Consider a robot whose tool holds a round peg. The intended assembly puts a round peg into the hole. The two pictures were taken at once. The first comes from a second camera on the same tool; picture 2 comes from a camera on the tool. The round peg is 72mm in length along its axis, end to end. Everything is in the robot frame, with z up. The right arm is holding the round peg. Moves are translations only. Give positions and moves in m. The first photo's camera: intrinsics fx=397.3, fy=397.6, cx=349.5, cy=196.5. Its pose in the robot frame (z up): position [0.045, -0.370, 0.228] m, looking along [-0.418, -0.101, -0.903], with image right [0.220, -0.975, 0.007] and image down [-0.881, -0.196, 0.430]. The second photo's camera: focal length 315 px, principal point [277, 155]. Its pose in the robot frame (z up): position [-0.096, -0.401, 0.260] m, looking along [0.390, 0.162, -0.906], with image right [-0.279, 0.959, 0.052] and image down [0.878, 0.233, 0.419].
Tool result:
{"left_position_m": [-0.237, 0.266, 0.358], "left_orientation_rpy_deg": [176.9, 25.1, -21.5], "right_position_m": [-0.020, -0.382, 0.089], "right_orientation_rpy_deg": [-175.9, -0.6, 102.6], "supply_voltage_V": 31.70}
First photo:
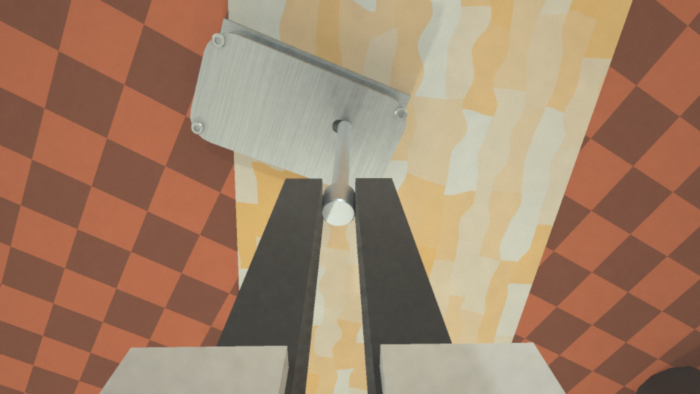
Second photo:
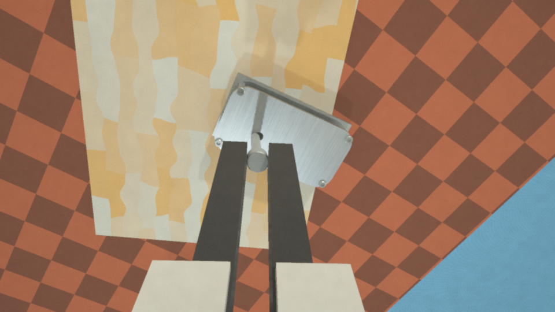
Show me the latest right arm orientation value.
[-175.9, -0.6, 102.6]
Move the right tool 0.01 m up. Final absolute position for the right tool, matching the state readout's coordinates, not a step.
[-0.020, -0.382, 0.099]
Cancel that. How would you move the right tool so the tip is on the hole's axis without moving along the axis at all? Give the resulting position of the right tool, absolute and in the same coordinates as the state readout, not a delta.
[-0.021, -0.379, 0.089]
